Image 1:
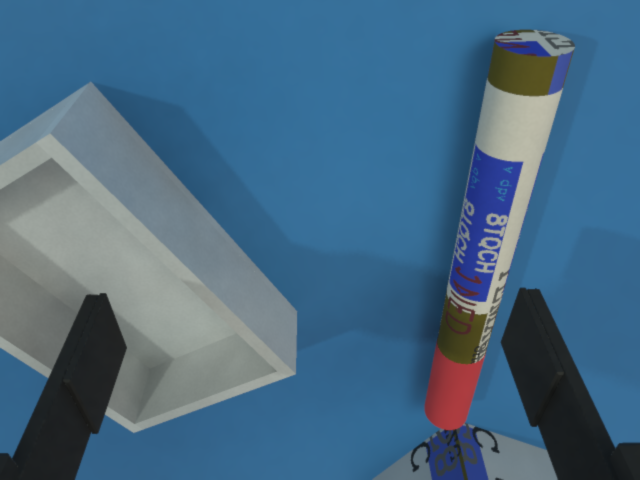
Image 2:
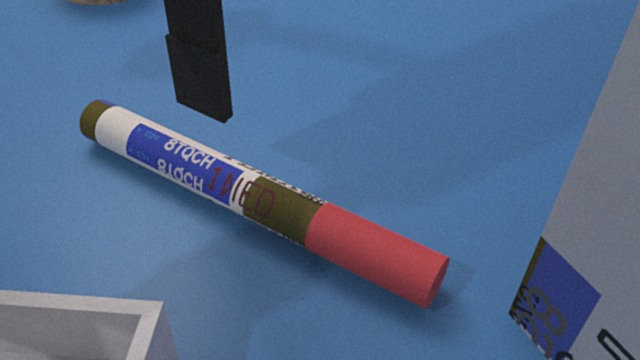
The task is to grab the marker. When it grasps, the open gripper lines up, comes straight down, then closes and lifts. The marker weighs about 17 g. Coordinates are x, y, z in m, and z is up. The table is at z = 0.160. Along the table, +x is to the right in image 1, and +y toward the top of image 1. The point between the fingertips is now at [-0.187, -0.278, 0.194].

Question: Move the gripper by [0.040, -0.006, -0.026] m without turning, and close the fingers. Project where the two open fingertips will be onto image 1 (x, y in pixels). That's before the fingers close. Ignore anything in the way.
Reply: [289, 262] and [615, 258]

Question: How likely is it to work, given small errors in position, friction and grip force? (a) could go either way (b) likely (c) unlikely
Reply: b

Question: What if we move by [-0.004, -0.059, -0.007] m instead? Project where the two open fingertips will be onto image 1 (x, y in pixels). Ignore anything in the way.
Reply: [156, 427] and [446, 422]

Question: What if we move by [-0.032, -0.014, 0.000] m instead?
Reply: [3, 358] and [371, 353]

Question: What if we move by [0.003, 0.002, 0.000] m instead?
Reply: [127, 316] and [521, 311]

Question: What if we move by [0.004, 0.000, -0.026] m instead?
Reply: [156, 249] and [494, 245]

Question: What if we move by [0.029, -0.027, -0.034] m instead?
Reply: [259, 294] and [548, 290]
